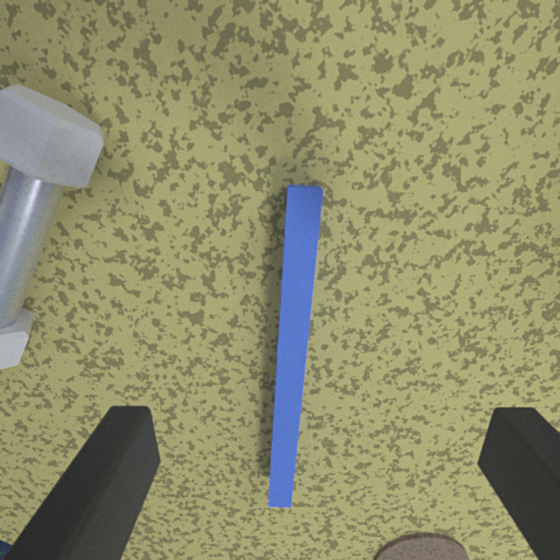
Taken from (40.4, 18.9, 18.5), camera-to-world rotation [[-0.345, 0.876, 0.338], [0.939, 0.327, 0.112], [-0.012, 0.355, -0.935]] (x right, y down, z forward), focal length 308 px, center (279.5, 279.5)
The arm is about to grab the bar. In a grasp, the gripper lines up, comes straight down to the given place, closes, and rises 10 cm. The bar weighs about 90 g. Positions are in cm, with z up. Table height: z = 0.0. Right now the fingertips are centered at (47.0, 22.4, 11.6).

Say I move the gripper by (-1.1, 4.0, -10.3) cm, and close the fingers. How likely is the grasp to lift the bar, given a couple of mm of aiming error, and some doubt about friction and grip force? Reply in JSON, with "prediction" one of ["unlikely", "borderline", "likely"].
{"prediction": "unlikely"}
